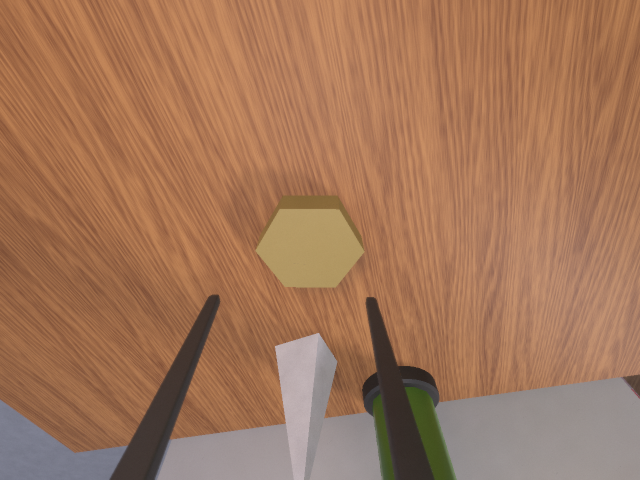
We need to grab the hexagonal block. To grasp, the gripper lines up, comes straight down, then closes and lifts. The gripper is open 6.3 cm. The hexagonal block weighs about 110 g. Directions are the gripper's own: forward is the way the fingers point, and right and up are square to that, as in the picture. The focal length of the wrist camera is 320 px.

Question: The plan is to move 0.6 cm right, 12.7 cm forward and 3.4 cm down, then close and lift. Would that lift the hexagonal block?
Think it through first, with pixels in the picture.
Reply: Open fingertips: (274, 222) and (351, 223)
Their height above the table: 0.5 cm
Way in: a finger hits the hexagonal block at (268, 231).
Answer: No.

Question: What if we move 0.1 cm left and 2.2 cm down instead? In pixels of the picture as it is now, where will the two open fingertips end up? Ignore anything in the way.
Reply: (224, 333) and (358, 335)

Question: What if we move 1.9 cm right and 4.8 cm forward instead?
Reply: (276, 238) and (389, 240)
